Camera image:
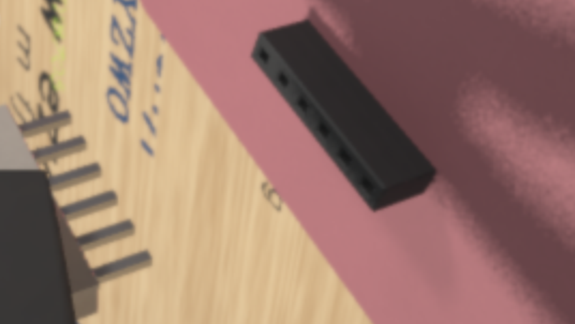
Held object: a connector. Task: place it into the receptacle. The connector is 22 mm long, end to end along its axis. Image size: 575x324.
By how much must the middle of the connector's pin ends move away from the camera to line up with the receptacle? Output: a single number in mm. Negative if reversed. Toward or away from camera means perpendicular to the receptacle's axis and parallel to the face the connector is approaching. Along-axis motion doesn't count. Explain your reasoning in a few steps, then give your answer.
Leading end at (107, 183), receptacle at (311, 118)
Gap along the axis ≈ 31.9 mm
Pushed straight in, it lands at (301, 121)
Its miss has a component of 10.6 px away from the camera
Scale that way ≈ 4.02 px/mm
Offset = 10.6 / 4.02 = 2.6 mm
Answer: -2.6

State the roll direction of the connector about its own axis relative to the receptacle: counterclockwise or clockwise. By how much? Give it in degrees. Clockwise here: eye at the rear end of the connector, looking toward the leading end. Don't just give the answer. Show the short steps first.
Across its leading end, its midline runs from (68, 113) to (152, 262)
Matched to the receptacle, that would run from (68, 108) to (151, 266)
So it's rolled about 4° counterclockwise
Answer: counterclockwise, 4°

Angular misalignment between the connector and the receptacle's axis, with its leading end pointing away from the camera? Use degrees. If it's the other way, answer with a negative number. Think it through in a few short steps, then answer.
Leading end at (107, 183)
10 mm back along its center line: (37, 206)
If it were straight, that would be at (39, 204)
The difference has a component of 3.4 px away from the camera
At about 2.67 px/mm, that's 3.4 / 2.67 = 1.3 mm
Its rear end leans asin(1.3 / 10) = 7° that way, so its leading end points towards the camera
Answer: -7

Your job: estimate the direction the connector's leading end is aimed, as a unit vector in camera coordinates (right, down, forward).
[0.93, -0.26, 0.28]
